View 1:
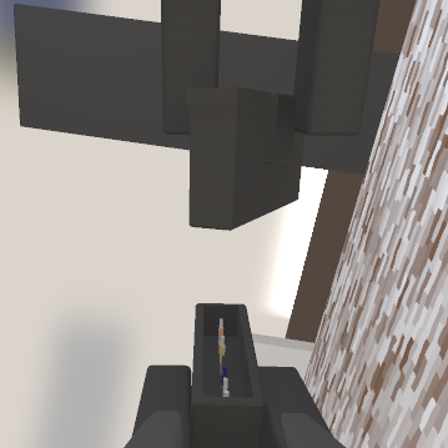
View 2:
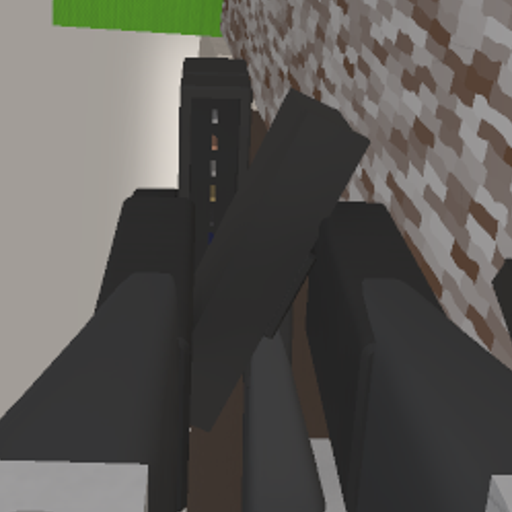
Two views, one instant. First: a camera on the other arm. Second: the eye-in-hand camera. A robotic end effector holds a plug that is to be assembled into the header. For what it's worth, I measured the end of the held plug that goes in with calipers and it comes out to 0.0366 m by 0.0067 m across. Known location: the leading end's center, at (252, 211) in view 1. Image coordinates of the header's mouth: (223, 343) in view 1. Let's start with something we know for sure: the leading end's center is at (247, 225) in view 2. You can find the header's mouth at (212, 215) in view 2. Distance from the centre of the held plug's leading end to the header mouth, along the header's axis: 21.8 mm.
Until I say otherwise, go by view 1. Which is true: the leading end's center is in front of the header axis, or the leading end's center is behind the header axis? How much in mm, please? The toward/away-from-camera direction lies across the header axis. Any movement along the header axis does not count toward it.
7.7 mm behind

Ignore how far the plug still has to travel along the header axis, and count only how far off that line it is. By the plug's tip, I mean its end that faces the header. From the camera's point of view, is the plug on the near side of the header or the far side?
The far side.

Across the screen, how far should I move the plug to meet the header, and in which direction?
3.6 mm to the left

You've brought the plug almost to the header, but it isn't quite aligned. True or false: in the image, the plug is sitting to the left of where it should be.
False

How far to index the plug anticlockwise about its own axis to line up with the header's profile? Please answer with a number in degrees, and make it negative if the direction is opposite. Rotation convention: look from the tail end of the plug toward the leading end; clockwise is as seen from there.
24

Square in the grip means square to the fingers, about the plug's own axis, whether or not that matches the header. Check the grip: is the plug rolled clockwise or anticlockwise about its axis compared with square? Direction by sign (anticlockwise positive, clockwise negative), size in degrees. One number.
-24

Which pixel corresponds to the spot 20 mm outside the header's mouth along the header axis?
(229, 231)

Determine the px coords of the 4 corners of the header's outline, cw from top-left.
(203, 305), (238, 306), (253, 397), (202, 396)

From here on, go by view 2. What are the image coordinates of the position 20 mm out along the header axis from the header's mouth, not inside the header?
(213, 270)

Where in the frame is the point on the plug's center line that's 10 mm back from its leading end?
(251, 254)

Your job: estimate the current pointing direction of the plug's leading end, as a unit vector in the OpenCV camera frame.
[0.02, -0.30, 0.95]

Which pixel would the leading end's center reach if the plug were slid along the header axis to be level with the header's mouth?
(241, 170)

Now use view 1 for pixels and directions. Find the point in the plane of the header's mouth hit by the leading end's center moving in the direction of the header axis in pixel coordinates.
(244, 327)

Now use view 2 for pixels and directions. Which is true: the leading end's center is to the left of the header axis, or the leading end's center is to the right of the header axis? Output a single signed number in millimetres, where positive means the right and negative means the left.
4.9

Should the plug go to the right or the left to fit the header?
It should go to the left.

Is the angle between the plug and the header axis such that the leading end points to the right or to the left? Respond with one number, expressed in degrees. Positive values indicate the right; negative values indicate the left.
0
